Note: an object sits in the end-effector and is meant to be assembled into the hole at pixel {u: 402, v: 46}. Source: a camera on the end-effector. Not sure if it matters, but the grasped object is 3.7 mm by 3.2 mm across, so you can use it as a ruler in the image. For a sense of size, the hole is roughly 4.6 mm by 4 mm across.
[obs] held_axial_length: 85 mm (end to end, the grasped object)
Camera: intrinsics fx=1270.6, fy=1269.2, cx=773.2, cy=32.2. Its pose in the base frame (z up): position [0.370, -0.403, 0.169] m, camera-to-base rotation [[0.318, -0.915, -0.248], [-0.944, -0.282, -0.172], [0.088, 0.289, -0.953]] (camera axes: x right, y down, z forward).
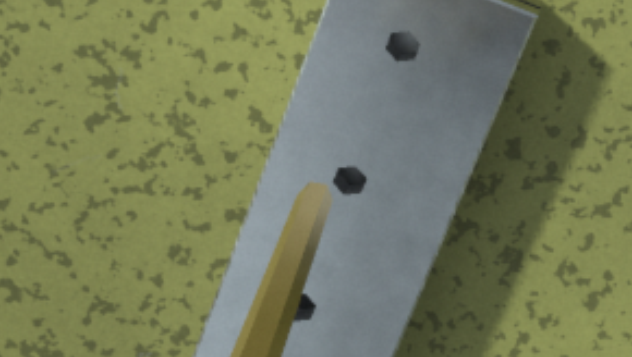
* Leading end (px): [315, 196]
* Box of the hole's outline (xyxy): [385, 31, 419, 61]
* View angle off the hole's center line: 21 degrees
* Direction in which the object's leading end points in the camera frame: [-0.22, -0.20, 0.95]
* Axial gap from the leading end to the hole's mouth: 31.6 mm
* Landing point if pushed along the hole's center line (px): [377, 97]
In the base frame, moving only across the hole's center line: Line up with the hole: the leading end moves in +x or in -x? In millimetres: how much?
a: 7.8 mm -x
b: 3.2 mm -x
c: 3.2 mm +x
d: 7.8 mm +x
d
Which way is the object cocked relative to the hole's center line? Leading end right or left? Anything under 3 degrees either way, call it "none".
Left
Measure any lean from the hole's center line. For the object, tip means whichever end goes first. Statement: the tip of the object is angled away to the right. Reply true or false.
false
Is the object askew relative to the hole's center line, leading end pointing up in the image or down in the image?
Down
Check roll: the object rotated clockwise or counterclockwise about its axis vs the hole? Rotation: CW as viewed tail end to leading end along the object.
Clockwise
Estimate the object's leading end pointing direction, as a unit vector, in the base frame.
[-0.12, 0.10, -0.99]
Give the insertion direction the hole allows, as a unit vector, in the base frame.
[0.00, 0.00, -1.00]
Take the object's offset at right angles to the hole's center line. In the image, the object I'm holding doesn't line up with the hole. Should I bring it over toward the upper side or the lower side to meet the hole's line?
upper
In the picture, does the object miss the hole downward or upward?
It misses downward in the picture.
